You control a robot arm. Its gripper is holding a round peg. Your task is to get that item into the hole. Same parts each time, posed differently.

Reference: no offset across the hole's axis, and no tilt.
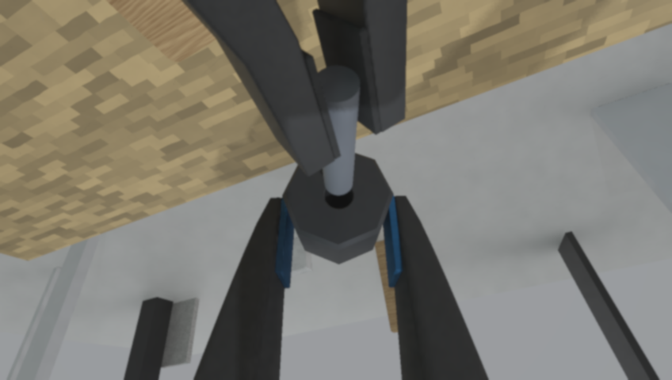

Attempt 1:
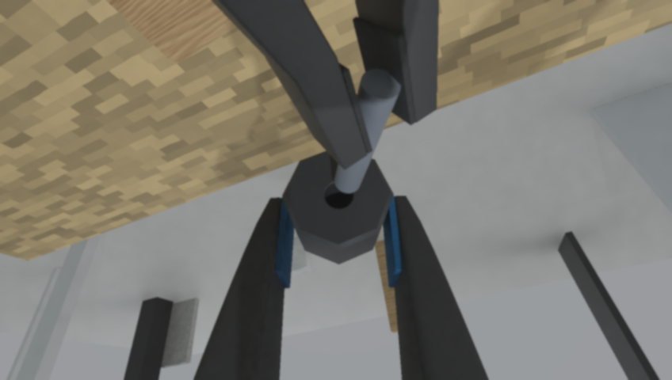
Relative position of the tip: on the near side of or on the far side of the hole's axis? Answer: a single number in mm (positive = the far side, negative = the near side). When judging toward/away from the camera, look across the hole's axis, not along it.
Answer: 3.1

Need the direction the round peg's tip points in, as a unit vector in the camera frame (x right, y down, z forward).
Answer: [-0.13, 0.46, 0.88]

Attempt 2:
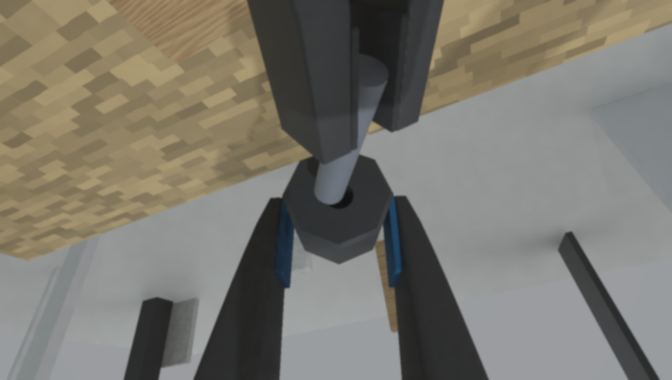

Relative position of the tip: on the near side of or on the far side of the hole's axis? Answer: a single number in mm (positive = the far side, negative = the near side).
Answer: -3.8

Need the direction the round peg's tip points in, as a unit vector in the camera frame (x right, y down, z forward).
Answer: [-0.16, 0.51, 0.84]

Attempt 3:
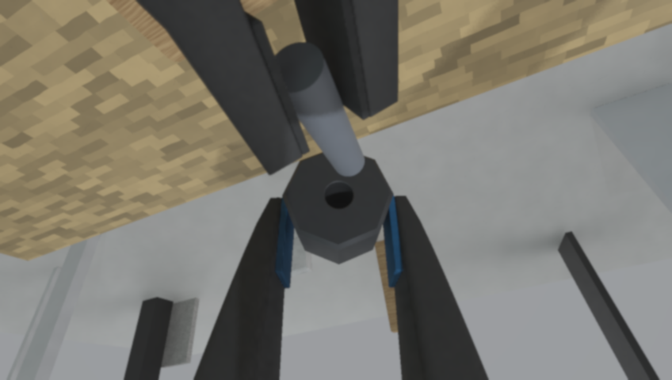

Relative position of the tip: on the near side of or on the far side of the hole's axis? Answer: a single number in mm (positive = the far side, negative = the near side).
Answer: 1.2

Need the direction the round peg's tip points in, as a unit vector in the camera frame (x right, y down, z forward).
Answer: [0.23, 0.25, 0.94]

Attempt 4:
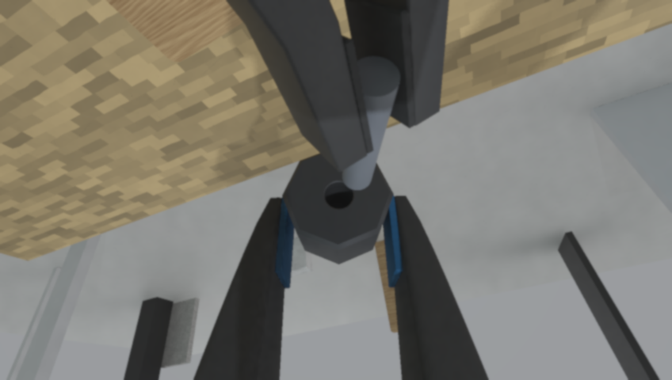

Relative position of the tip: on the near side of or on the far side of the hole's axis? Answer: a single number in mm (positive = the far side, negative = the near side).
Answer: 0.5

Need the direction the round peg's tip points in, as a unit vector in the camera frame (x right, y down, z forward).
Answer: [-0.01, 0.37, 0.93]
